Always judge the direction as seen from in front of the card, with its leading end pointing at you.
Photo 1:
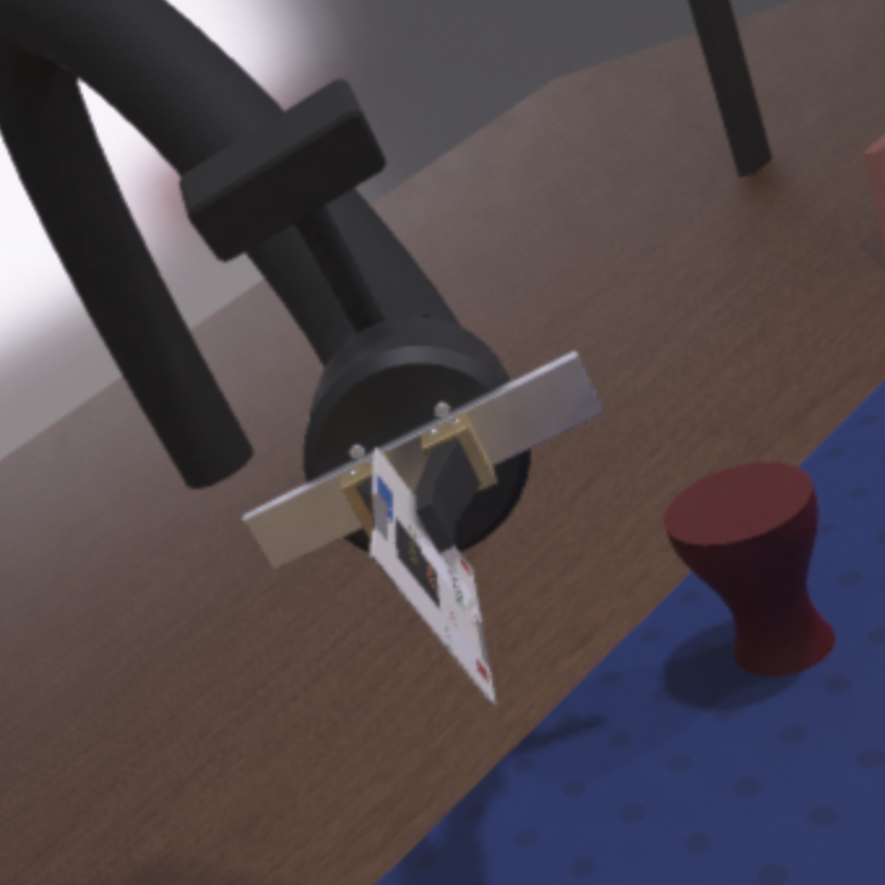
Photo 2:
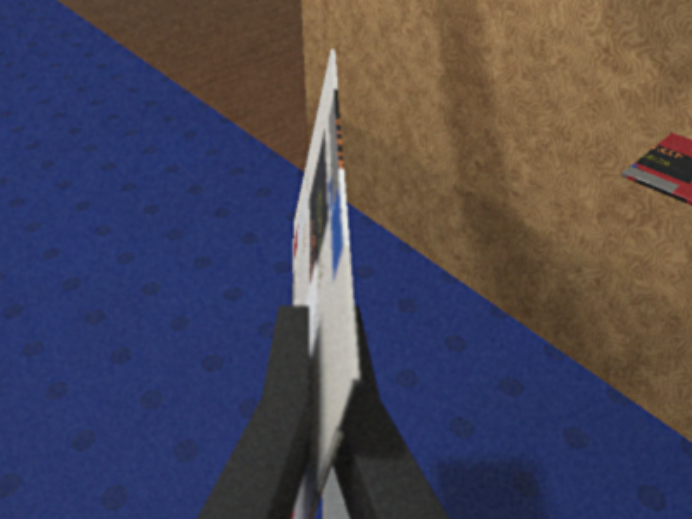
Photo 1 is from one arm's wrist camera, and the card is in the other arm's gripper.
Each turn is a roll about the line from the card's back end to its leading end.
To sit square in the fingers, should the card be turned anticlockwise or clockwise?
Clockwise
